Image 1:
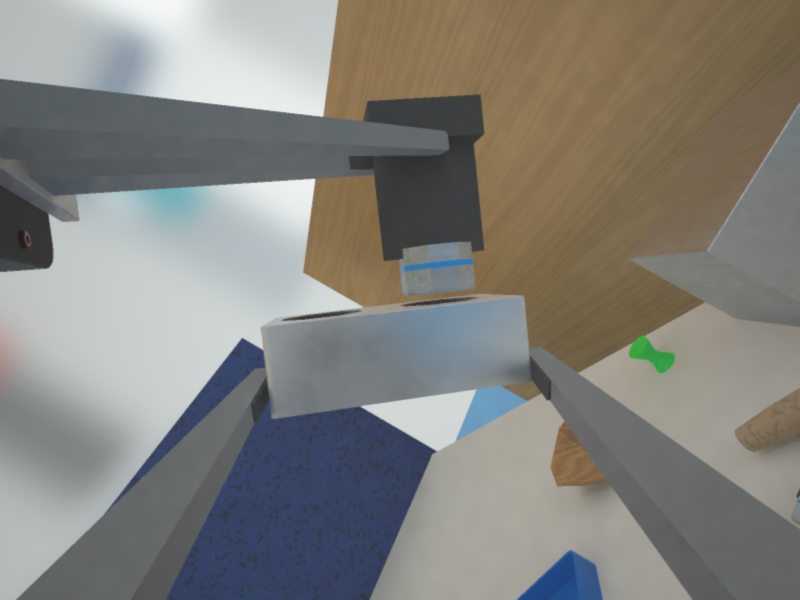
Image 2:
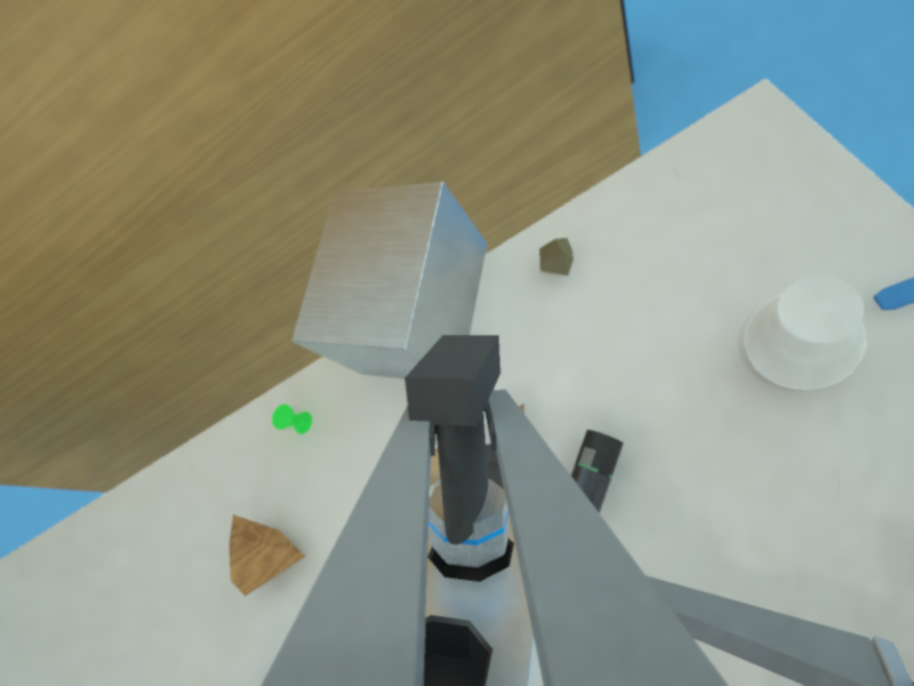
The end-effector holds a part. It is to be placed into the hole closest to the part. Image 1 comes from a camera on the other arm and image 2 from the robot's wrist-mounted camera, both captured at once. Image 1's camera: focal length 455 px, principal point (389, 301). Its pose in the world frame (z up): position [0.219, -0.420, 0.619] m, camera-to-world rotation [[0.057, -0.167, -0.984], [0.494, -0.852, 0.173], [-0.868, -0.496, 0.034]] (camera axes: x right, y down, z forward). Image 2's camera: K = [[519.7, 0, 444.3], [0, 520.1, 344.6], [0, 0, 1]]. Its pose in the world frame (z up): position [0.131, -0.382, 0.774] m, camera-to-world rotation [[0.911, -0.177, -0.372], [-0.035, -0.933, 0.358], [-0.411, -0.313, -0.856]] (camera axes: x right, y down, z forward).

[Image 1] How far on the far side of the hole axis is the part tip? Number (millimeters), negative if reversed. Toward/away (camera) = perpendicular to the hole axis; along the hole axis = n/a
0
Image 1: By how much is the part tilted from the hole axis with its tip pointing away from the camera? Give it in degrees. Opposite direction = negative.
0
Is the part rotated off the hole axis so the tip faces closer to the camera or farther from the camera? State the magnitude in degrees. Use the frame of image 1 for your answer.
0°
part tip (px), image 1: (438, 292)
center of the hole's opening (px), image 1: (438, 301)
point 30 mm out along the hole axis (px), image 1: (429, 213)
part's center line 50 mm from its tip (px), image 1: (422, 144)
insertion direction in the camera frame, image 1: [0.11, 0.99, 0.04]
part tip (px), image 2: (470, 541)
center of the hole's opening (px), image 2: (471, 550)
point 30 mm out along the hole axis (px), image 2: (464, 466)
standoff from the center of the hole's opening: 3 mm
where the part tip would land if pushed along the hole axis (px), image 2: (471, 549)
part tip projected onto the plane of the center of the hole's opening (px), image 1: (439, 301)
